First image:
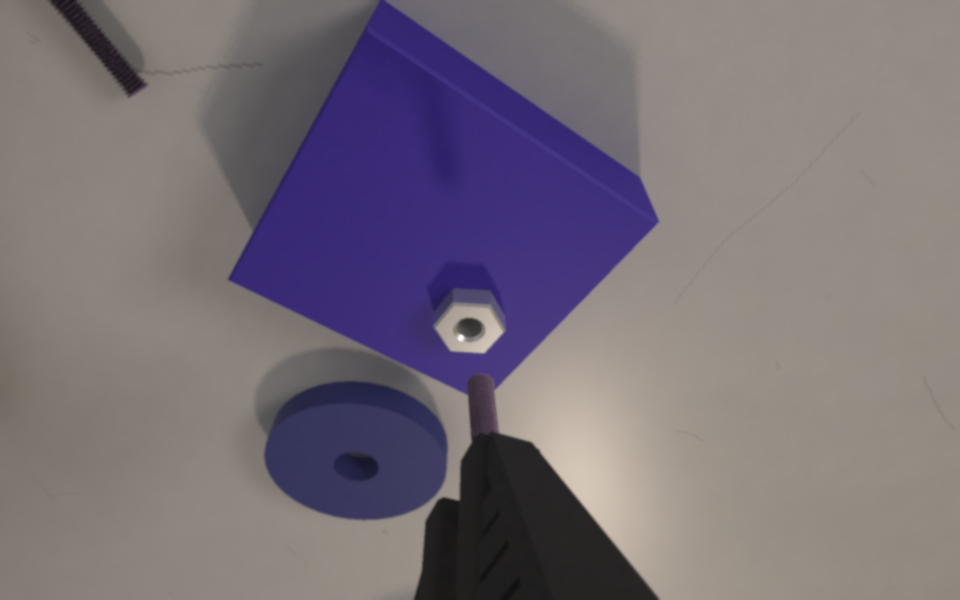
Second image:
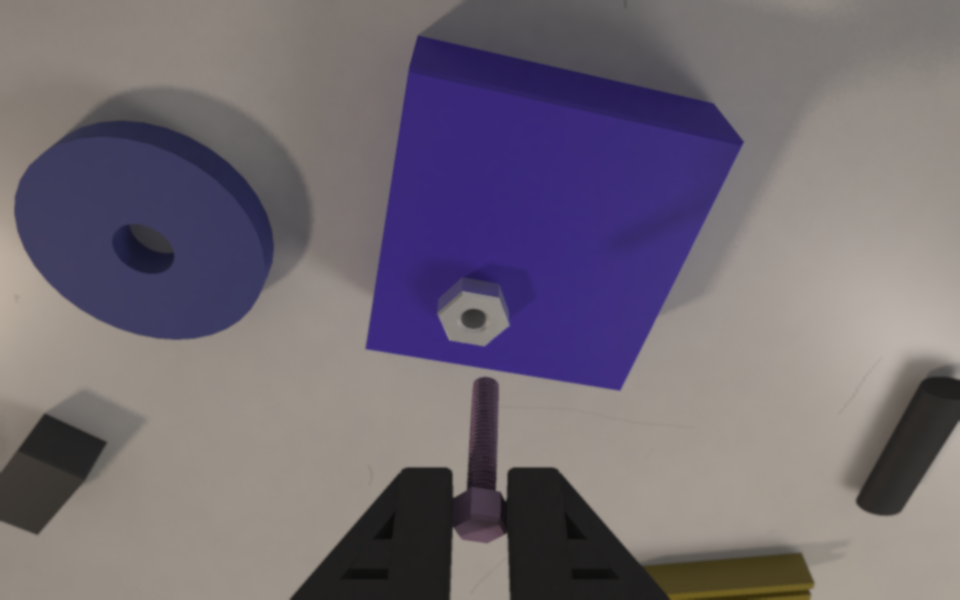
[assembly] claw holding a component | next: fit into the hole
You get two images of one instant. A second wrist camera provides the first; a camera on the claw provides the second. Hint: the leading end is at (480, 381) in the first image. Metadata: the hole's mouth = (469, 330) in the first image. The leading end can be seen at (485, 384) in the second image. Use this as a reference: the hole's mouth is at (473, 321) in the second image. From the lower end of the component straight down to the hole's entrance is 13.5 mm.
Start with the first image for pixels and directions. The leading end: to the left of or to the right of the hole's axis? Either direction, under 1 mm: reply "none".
Right
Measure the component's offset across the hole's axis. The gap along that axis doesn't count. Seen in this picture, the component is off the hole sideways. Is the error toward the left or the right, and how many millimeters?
Toward the right, 1.8 mm
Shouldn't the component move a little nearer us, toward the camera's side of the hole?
No
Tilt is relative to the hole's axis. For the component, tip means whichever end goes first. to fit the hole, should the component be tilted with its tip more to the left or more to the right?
right
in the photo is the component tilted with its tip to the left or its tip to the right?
left
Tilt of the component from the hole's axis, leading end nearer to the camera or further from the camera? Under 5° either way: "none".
none
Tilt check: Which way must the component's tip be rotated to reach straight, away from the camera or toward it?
The tip must be rotated 4° away from the camera.
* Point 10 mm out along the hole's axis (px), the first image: (468, 372)
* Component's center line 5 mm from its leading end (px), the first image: (482, 408)
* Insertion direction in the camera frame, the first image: [0.00, -0.60, 0.80]
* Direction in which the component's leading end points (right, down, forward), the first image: [-0.07, -0.66, 0.75]
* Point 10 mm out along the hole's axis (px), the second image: (473, 362)
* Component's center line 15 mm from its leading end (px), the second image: (482, 472)
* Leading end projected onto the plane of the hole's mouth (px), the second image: (485, 326)
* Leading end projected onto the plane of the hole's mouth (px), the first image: (480, 323)
